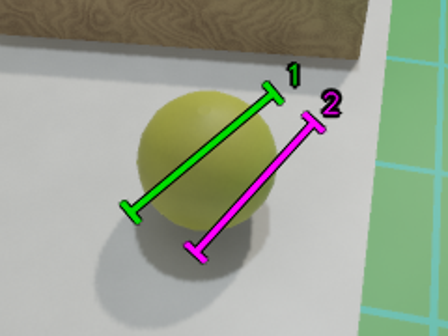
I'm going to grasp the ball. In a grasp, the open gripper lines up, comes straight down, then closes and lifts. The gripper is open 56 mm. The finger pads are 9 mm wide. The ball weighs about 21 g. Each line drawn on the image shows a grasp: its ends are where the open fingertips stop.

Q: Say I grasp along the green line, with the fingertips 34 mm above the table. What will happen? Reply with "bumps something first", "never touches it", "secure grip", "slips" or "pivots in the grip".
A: slips
